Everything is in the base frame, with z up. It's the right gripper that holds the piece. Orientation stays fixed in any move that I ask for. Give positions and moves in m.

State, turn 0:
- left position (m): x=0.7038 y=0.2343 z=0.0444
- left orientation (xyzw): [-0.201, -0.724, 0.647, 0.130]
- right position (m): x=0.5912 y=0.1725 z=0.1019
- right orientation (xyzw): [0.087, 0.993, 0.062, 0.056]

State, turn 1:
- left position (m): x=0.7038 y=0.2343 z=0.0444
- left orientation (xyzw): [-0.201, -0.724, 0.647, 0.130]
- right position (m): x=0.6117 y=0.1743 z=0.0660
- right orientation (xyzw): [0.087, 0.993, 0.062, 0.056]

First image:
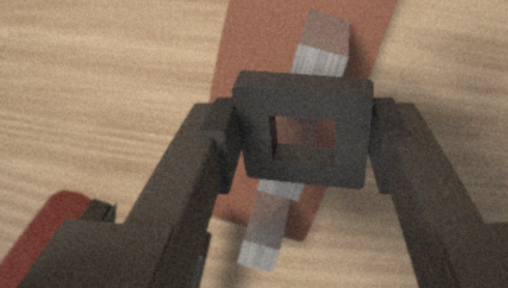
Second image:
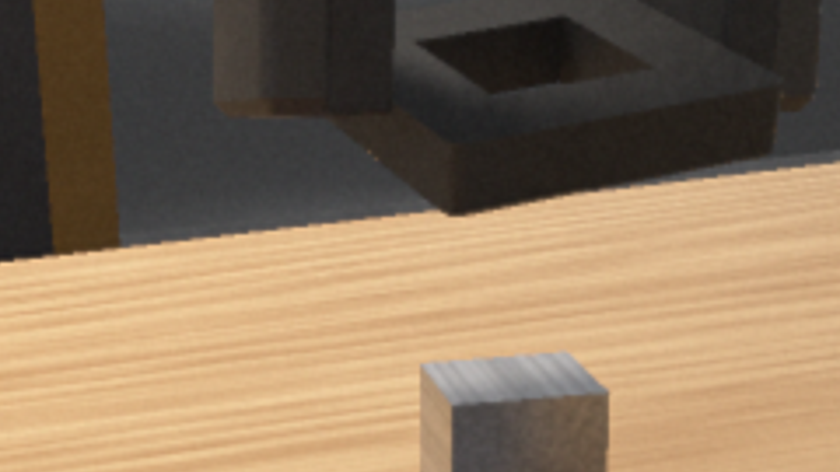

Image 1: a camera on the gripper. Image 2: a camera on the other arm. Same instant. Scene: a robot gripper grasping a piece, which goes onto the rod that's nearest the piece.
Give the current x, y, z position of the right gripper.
x=0.6117 y=0.1743 z=0.0660

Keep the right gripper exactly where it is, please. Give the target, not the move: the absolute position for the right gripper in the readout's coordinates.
x=0.6117 y=0.1743 z=0.0660

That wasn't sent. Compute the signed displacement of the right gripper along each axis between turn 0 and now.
x=0.0205 y=0.0018 z=-0.0359
